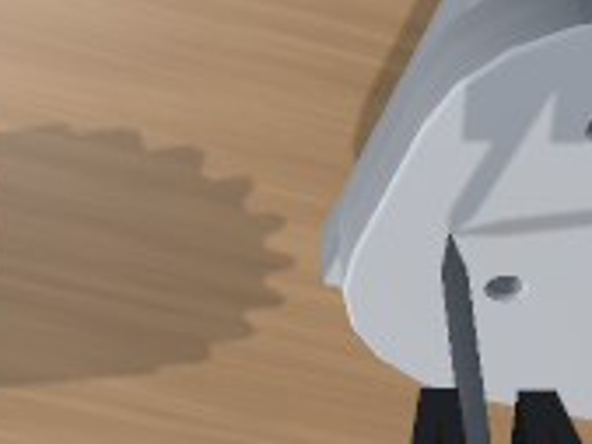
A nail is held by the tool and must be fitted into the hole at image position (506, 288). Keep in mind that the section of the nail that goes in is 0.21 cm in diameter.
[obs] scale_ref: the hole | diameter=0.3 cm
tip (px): (449, 235)
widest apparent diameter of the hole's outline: 37 px
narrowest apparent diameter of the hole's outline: 22 px
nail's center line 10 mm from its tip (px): (465, 356)
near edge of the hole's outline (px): (504, 277)
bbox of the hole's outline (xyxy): [487, 277, 524, 299]
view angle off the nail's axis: 55°
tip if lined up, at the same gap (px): (506, 290)
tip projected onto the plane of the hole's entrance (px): (449, 234)
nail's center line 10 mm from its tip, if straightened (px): (465, 356)
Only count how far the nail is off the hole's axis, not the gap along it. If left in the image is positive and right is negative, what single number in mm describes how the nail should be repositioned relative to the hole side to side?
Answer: -3.9 mm
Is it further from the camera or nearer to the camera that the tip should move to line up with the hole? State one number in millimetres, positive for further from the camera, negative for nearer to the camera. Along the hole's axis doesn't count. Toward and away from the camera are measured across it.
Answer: 7.9
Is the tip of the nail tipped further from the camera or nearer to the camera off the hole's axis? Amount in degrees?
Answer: 0°
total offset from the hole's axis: 8.8 mm
